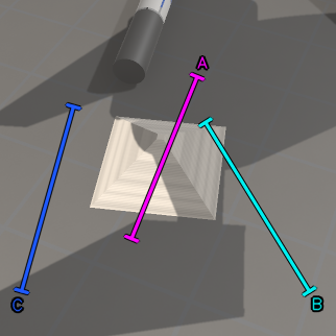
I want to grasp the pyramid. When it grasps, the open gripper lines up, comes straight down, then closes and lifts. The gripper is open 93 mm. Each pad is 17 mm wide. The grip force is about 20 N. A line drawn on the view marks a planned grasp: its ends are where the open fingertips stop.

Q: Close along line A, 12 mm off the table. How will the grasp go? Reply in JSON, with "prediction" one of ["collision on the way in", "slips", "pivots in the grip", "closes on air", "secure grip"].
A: {"prediction": "slips"}
